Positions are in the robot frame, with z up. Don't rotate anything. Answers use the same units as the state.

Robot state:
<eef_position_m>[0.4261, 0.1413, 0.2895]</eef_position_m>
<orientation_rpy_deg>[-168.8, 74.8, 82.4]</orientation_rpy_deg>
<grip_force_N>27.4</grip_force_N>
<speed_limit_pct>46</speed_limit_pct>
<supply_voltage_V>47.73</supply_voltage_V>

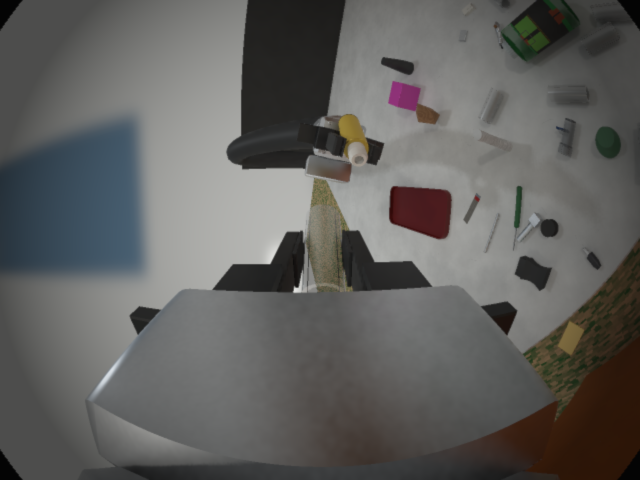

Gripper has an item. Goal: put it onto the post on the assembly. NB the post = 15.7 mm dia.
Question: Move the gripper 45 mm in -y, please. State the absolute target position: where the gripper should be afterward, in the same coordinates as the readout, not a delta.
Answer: [0.4261, 0.0963, 0.2895]
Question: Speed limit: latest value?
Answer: 46%
